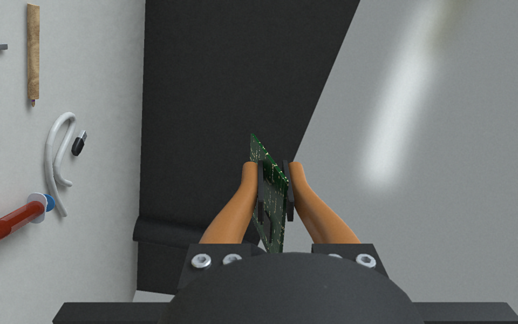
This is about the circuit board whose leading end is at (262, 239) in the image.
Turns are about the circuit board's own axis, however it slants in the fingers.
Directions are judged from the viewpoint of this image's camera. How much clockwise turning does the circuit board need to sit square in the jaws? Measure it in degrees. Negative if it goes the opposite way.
+16
